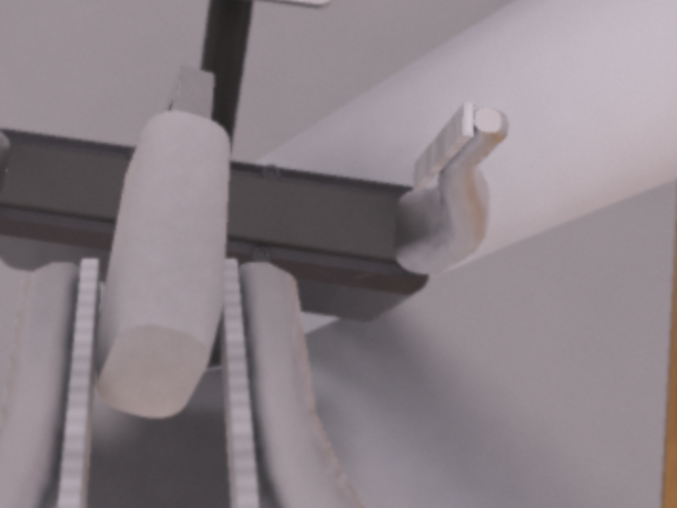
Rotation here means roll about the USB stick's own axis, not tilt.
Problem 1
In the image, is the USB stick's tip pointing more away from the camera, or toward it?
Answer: Away

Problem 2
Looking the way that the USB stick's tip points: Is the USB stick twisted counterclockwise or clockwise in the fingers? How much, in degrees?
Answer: Clockwise, 17 degrees

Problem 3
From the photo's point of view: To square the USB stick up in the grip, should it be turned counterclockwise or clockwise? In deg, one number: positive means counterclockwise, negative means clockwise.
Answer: 17

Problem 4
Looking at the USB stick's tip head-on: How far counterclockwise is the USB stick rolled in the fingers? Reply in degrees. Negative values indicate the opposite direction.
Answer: 17
